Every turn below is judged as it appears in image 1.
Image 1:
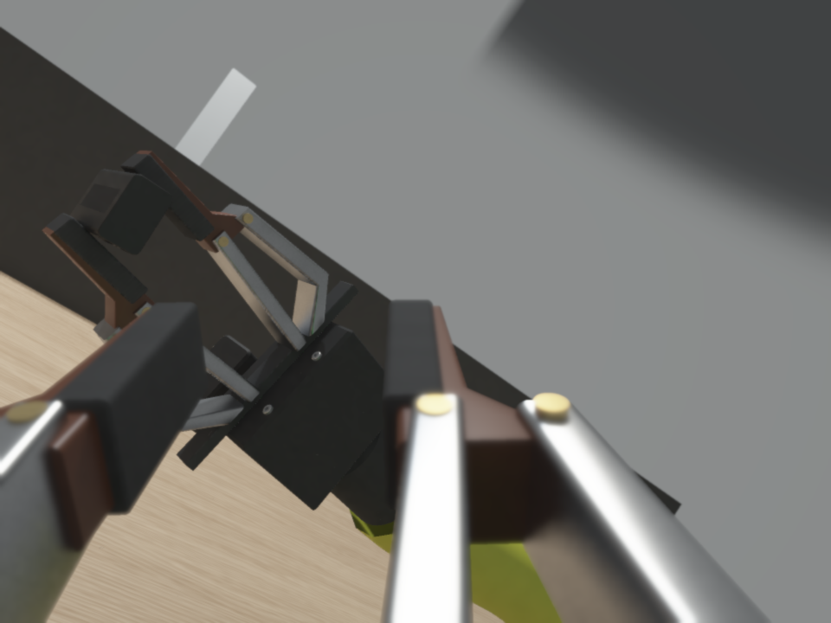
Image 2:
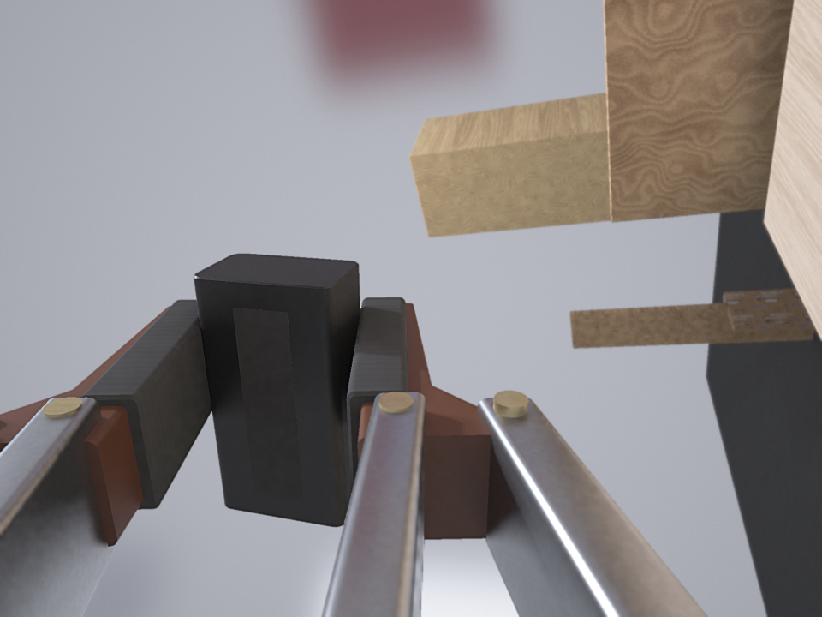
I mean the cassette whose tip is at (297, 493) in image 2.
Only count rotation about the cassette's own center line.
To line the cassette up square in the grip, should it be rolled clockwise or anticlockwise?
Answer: Clockwise
